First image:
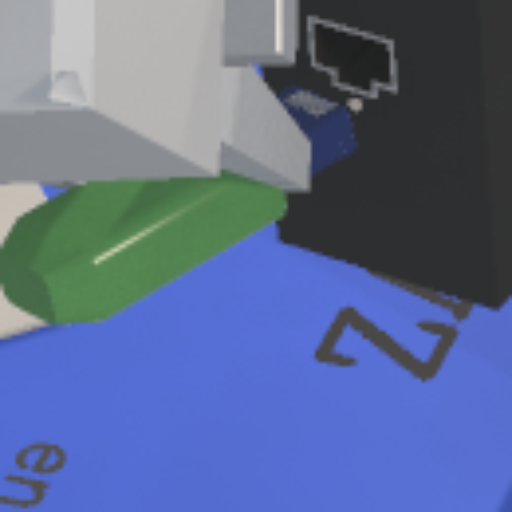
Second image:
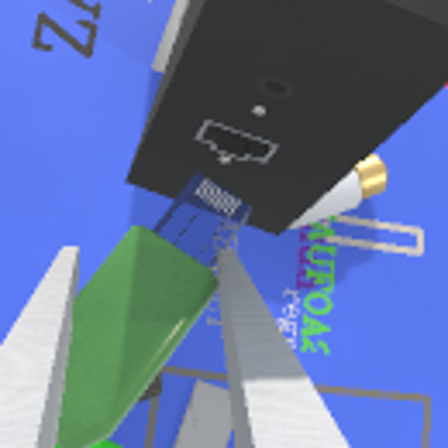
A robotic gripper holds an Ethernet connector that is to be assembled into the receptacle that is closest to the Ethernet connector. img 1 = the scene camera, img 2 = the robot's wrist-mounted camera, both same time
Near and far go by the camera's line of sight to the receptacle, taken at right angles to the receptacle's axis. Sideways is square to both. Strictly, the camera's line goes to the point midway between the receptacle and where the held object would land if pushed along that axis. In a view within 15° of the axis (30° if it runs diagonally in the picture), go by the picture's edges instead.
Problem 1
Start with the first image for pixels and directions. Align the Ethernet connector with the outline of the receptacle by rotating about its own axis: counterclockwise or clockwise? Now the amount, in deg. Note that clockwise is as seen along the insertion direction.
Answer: 9° clockwise
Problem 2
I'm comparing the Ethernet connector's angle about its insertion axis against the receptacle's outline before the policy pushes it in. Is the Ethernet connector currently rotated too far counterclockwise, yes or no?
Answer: Yes.
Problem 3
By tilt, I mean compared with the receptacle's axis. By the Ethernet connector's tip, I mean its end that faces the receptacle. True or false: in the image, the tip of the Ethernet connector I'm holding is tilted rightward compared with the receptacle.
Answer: True
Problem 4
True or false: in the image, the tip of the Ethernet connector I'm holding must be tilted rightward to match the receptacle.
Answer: False
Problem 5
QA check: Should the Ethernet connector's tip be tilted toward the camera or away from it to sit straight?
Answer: The tip should be tilted 11° away from the camera.
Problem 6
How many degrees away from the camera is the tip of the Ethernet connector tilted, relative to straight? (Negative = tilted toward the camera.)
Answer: -11°
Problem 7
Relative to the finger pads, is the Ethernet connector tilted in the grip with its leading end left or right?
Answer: right
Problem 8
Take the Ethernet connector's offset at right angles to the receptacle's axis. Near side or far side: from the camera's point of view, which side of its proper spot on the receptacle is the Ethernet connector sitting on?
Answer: Far side
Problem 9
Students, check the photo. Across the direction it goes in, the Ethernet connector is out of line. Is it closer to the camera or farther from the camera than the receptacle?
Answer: Farther
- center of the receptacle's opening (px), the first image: (352, 53)
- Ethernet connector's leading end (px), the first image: (326, 116)
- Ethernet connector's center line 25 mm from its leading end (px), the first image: (187, 196)
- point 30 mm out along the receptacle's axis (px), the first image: (239, 173)
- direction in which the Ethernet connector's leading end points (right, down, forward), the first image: [0.73, -0.48, 0.49]
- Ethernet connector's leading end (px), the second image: (222, 195)
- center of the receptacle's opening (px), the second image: (236, 141)
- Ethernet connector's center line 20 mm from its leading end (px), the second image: (159, 280)
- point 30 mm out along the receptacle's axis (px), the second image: (190, 295)
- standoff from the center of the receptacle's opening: 9.1 mm
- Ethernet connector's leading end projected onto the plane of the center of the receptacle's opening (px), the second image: (235, 152)
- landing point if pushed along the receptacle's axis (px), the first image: (360, 80)
